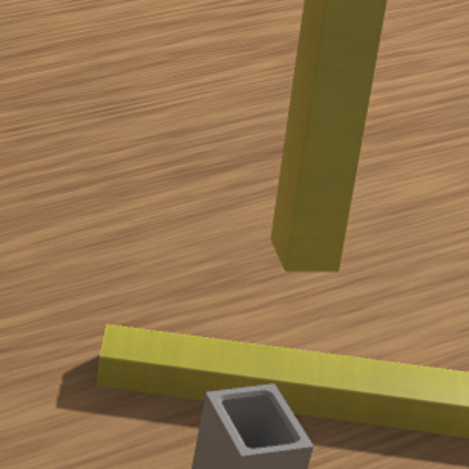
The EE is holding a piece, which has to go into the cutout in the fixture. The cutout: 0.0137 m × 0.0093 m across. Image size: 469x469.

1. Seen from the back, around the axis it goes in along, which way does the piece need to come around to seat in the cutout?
Counterclockwise

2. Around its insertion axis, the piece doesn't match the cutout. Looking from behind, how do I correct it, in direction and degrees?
Counter-clockwise by 13°

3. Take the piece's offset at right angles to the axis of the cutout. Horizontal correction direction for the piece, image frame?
left

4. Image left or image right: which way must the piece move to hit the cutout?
Image left

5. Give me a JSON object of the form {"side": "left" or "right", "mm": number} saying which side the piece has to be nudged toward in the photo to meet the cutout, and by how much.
{"side": "left", "mm": 1}

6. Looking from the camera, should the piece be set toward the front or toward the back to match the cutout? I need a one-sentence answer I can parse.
It should be set toward the front.

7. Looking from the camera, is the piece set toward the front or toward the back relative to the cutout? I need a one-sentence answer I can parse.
It is set toward the back.

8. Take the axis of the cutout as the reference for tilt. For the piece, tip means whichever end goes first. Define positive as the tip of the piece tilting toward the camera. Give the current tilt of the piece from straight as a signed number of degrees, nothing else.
7

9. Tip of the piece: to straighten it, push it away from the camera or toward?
Away

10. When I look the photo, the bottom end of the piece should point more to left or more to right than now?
left

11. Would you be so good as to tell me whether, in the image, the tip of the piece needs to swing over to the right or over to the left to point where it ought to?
It needs to swing 4° over to the left.
